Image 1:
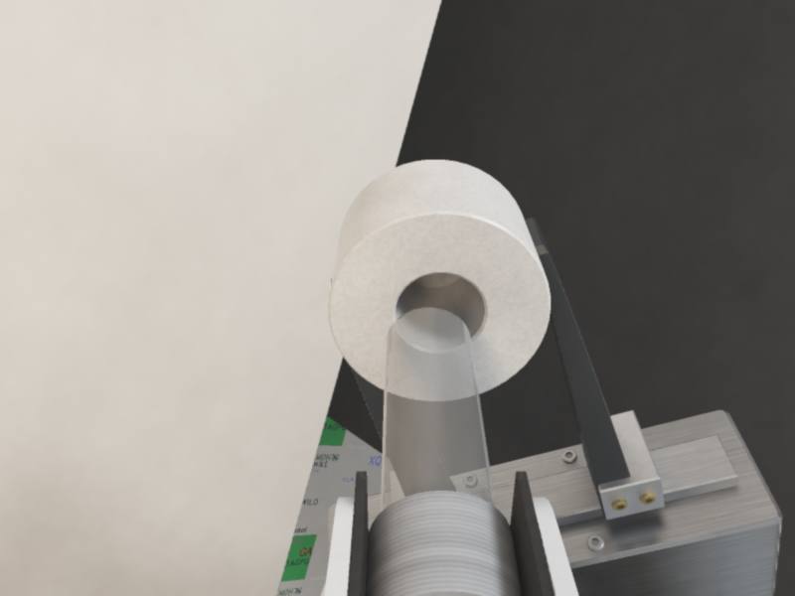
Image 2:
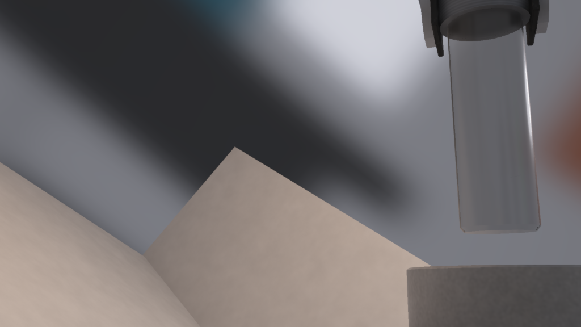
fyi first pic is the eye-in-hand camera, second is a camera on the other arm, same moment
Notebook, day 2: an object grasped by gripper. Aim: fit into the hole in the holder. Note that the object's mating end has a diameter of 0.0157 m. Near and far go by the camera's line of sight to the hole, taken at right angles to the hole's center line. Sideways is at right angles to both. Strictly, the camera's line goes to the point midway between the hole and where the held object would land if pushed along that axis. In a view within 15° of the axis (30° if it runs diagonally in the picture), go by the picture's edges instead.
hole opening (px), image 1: (440, 314)
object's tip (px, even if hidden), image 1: (428, 339)
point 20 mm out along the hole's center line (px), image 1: (446, 375)
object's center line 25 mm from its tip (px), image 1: (433, 433)
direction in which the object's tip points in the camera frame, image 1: [0.00, -0.53, 0.85]
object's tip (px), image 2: (499, 232)
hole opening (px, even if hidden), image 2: (516, 268)
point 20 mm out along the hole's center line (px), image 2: (508, 171)
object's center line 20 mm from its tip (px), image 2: (492, 136)
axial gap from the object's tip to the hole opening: 7 mm
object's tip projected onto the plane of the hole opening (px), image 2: (502, 268)
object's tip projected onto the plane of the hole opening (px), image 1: (426, 319)
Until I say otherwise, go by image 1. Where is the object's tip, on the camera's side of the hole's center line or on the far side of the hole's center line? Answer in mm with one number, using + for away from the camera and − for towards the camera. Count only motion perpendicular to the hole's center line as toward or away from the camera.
+1
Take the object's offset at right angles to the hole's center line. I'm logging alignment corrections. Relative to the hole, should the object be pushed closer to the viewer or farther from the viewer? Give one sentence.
It should be pushed closer to the viewer.
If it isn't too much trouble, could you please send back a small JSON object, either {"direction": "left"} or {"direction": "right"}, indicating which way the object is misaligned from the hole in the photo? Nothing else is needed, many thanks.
{"direction": "left"}
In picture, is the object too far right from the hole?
No
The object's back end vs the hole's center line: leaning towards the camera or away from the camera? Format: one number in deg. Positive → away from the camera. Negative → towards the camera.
+2
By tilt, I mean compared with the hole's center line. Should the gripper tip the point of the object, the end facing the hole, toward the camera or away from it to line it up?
Away from it
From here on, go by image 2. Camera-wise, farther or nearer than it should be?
Nearer
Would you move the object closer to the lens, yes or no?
No
